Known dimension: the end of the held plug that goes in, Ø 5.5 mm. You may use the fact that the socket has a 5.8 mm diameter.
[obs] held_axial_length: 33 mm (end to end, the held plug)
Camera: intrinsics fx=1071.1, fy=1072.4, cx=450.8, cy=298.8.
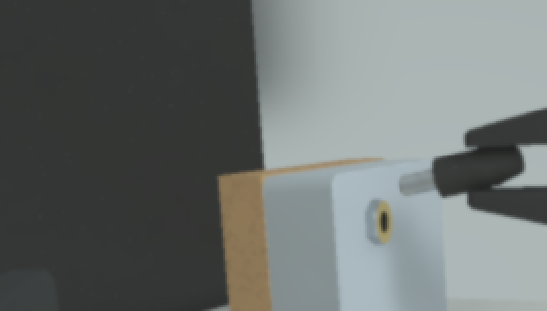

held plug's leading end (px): (401, 186)
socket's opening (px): (383, 222)
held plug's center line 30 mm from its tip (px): (507, 162)
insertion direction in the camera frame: [-0.95, -0.01, 0.31]
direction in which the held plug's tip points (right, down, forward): [-0.92, 0.17, 0.34]
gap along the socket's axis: 5.6 mm
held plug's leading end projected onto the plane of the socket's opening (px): (382, 186)
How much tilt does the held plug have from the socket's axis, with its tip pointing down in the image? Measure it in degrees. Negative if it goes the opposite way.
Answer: +10
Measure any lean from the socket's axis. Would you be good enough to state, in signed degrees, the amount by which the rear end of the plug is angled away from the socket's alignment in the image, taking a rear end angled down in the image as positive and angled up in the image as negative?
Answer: -10°
